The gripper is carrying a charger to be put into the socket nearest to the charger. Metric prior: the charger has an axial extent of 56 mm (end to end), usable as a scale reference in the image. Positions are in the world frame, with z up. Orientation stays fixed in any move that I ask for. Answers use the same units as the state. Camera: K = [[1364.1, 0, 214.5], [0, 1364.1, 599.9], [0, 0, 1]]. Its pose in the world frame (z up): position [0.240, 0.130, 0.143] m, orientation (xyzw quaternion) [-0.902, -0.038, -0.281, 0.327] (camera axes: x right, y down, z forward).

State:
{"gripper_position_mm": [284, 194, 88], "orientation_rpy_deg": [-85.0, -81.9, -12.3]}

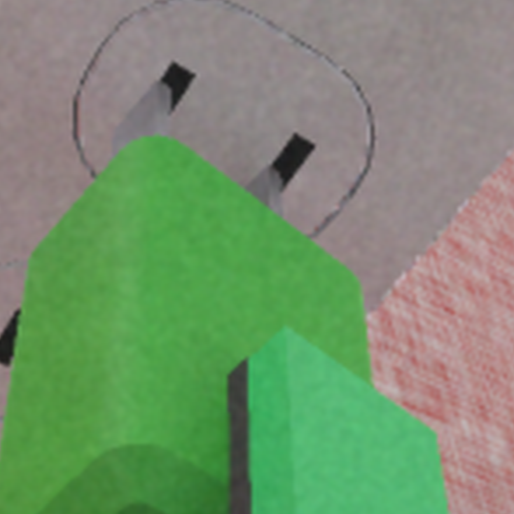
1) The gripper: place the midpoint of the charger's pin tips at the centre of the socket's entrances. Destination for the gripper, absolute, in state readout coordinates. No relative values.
[285, 194, 90]

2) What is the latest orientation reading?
[-85.0, -81.9, -12.3]

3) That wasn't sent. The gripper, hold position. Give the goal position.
[284, 194, 88]
